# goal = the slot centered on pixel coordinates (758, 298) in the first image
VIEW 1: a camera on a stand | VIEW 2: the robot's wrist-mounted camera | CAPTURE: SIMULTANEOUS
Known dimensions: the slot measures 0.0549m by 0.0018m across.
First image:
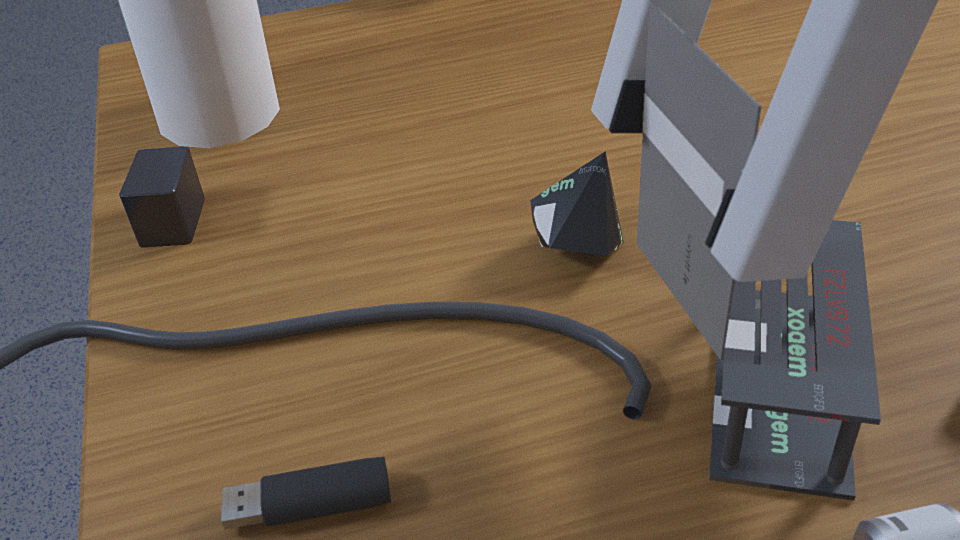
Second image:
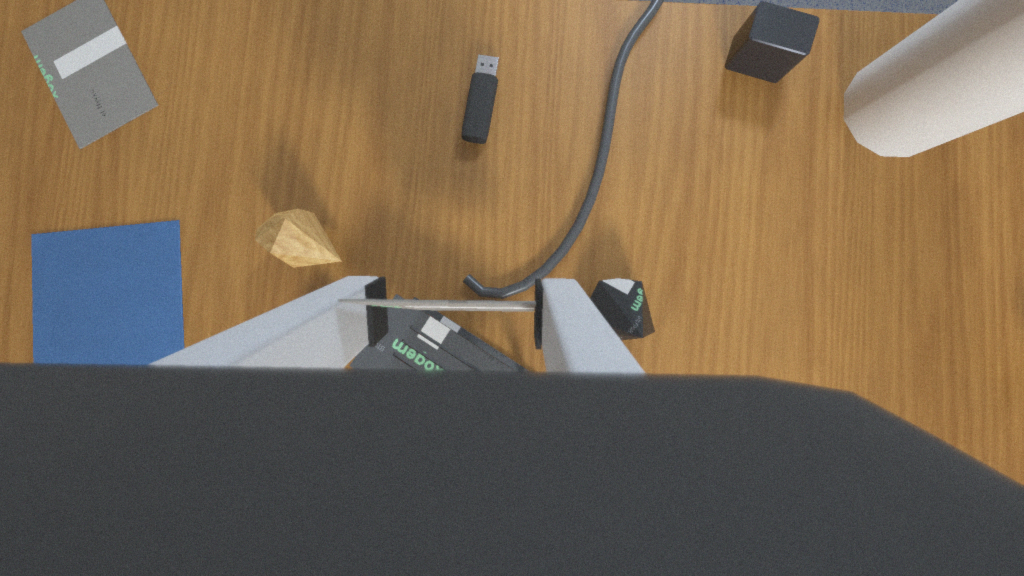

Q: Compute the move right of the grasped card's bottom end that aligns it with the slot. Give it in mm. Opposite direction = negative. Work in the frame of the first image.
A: 23.8
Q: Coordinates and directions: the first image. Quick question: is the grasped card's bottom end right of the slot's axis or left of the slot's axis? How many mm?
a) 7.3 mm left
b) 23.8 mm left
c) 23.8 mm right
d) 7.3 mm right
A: b
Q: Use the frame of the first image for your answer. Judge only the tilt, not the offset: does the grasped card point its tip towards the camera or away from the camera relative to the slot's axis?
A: Away
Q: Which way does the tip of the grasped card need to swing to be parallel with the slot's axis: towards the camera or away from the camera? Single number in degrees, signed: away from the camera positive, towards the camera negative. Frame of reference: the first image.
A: -2
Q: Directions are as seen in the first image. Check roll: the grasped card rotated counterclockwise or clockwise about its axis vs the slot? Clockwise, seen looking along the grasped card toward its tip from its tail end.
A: Counterclockwise
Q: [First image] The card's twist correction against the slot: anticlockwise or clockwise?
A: The twist correction is clockwise.
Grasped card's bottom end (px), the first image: (677,298)
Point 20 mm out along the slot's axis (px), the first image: (767,248)
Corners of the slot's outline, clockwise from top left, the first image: (756,241), (762,242), (760,363), (754,362)
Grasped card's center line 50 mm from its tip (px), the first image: (689,167)
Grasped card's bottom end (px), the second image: (477,309)
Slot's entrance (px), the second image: (458,357)
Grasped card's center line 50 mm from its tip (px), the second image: (458,306)
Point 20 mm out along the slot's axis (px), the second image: (451,362)
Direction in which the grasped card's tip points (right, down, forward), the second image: [0.05, 0.08, 1.00]
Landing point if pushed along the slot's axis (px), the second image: (477,309)
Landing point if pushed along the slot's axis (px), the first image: (676,300)
